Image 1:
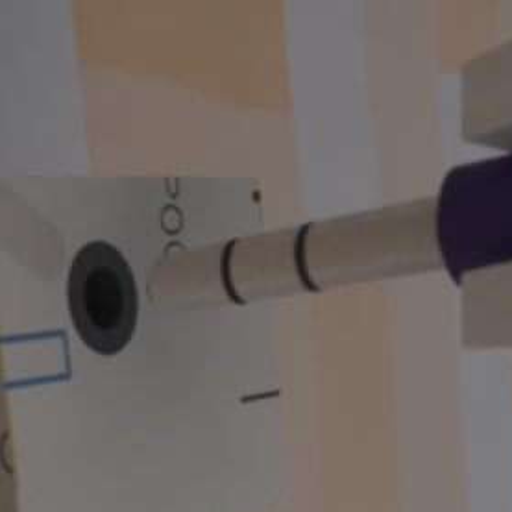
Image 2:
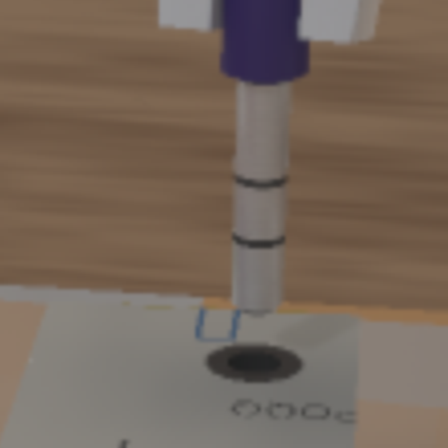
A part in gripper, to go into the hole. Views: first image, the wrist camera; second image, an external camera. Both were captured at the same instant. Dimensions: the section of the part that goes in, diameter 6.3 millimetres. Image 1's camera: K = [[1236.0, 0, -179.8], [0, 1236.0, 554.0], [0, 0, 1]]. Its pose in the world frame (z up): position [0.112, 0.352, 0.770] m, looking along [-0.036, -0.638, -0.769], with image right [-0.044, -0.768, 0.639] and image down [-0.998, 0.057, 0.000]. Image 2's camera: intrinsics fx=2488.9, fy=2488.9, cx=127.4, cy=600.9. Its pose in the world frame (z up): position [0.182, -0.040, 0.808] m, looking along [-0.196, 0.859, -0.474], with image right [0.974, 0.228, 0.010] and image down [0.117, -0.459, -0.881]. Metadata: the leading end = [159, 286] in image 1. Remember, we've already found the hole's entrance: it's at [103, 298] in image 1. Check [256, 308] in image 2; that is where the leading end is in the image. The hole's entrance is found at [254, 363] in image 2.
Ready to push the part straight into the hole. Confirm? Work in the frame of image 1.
Yes. It's lined up and straight, so push it straight in.
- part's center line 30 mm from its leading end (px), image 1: [463, 228]
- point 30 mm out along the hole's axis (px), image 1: [379, 244]
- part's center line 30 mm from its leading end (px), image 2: [264, 69]
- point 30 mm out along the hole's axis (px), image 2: [262, 128]
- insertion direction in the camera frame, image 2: [-0.01, 0.88, 0.47]
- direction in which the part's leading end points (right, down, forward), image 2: [-0.01, 0.88, 0.48]
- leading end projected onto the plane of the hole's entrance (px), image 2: [254, 362]
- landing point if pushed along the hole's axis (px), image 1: [102, 298]
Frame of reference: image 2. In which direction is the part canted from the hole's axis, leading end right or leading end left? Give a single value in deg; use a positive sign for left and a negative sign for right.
0
